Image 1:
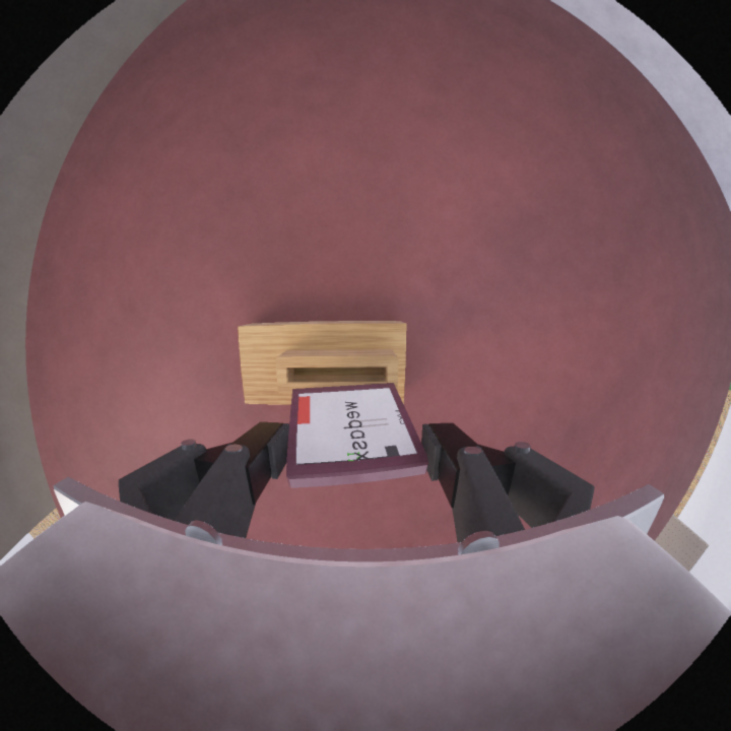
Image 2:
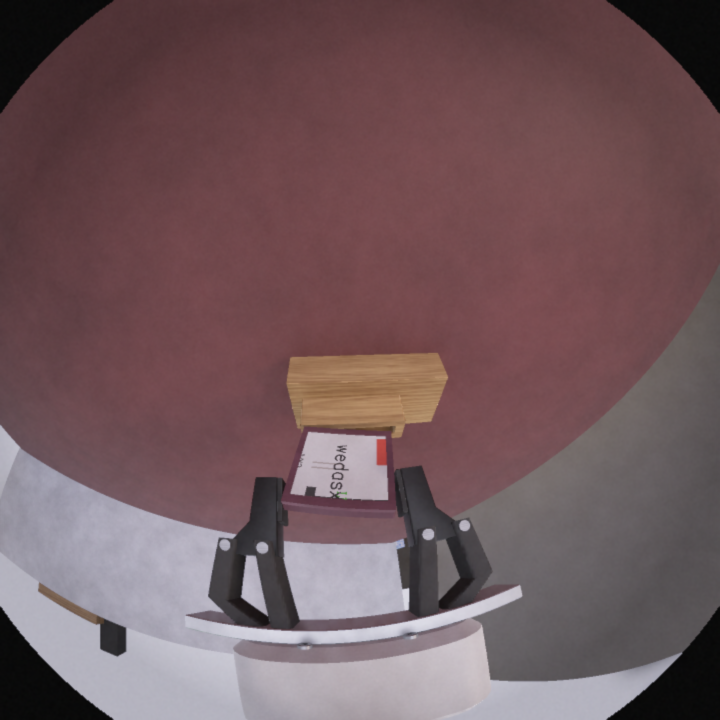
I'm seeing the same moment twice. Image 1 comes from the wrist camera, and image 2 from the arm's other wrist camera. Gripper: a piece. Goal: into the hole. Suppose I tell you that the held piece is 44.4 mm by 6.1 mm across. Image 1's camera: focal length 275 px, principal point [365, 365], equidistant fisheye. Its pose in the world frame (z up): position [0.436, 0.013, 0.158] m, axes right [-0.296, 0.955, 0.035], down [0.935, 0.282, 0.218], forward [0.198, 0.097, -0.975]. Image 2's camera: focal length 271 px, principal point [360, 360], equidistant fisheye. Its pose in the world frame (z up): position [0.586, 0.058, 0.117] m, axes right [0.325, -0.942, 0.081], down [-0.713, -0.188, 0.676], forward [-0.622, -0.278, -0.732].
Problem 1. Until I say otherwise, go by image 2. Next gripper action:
Tilt the piece's back end 7 degrees right and 17 degrees to the far side, pivoting on its leading end. Move the piece 3.0 mm right and 6.2 mm to the far side. Then guide it straight in.

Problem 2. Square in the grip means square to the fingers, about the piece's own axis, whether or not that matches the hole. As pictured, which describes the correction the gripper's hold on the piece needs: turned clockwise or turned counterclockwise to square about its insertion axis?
It needs to be turned counterclockwise.

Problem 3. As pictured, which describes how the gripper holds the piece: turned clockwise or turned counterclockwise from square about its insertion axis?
It's held turned clockwise from square.
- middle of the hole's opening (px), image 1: [336, 375]
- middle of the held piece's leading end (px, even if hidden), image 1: [343, 390]
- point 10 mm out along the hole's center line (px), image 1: [334, 381]
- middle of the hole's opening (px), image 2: [353, 432]
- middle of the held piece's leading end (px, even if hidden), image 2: [347, 432]
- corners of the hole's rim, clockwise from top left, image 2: [310, 430], [395, 426], [393, 433], [312, 436]
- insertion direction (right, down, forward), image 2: [-0.08, -0.68, 0.73]
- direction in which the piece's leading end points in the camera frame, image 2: [0.05, -0.44, 0.90]
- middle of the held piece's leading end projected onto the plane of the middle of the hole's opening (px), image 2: [347, 426]
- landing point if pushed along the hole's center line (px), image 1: [344, 387]

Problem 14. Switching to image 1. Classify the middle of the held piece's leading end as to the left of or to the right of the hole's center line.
right
